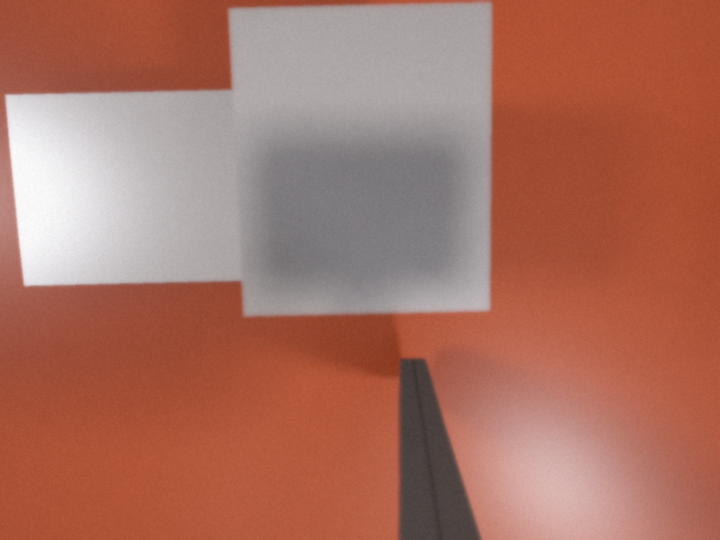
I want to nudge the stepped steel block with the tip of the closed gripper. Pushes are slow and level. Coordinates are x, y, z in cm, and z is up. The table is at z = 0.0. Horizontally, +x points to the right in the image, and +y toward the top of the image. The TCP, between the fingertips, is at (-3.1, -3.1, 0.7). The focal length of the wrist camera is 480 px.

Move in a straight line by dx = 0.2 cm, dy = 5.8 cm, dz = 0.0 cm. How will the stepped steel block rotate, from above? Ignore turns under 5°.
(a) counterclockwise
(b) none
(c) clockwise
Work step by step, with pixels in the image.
The push goes from (410, 376) to (425, 84).
In the image, it goes mostly up.
The center of mass is at (292, 183). Projected to the push's height, it's at (299, 187).
The push's line passes right of the center of mass.
Pushing up, right of the center of mass, turns it counterclockwise.
Answer: a

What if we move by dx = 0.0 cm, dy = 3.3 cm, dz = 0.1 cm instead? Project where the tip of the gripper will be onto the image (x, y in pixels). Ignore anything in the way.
(413, 214)

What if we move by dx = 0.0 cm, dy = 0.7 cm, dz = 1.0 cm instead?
(416, 359)
